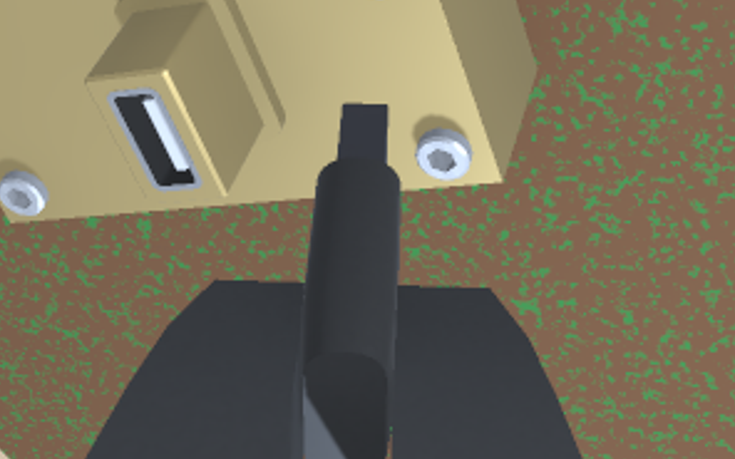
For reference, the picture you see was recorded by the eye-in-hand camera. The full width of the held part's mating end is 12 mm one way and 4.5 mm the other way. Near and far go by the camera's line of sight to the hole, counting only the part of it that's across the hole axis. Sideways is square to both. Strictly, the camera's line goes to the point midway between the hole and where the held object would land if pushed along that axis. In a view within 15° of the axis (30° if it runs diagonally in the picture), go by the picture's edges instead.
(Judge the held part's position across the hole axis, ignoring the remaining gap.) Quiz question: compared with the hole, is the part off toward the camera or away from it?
Toward it
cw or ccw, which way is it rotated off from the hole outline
cw
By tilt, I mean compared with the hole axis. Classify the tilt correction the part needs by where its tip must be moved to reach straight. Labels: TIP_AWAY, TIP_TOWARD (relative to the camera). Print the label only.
TIP_TOWARD
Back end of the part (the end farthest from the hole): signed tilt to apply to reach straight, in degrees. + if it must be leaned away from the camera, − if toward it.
7°
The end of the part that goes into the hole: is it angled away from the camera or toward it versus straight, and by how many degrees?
Away from the camera, 7°
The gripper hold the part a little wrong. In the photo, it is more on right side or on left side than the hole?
Right side
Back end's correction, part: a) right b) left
b
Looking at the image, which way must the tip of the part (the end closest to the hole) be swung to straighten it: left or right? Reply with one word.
right
